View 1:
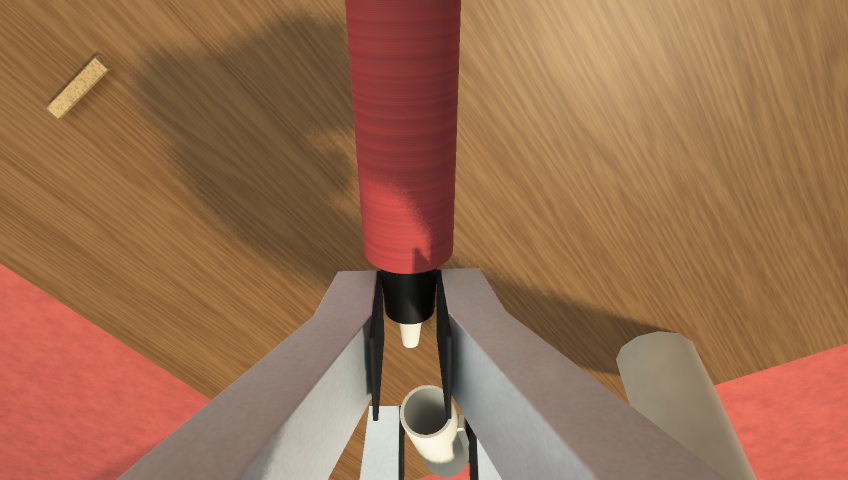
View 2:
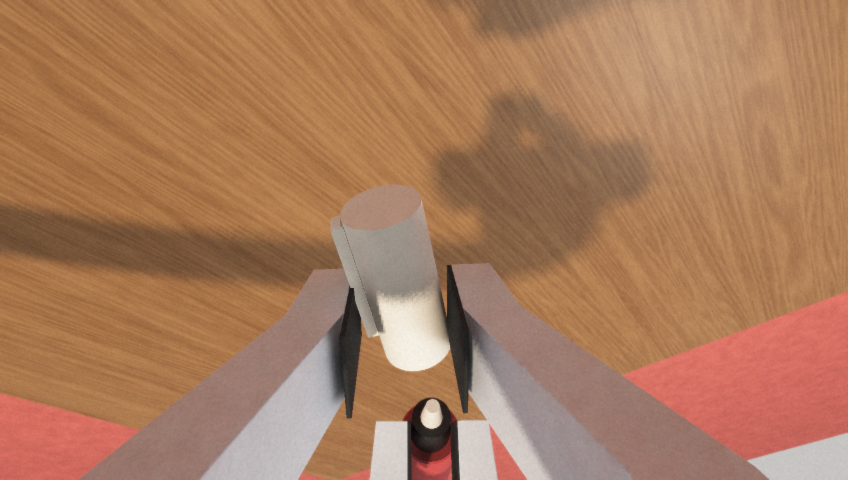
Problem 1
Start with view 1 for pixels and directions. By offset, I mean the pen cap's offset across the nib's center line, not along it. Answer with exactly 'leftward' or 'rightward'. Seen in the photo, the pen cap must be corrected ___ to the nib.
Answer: leftward
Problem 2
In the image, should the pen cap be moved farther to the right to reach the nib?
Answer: No
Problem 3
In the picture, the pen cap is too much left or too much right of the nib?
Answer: Too much right
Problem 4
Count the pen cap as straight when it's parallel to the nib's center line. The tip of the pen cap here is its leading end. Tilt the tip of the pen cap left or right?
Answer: Right
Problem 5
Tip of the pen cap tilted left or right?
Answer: Left
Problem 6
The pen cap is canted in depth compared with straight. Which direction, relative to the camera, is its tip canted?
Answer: Toward the camera
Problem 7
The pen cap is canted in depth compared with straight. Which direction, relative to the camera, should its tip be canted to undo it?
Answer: Away from the camera
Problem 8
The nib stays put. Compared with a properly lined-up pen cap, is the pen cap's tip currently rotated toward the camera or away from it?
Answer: The tip is rotated 19° toward the camera.
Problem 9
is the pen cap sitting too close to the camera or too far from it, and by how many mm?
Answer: too far from the camera, 5.1 mm
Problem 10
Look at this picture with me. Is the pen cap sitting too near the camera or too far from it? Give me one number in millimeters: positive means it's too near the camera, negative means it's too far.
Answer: -5.1 mm
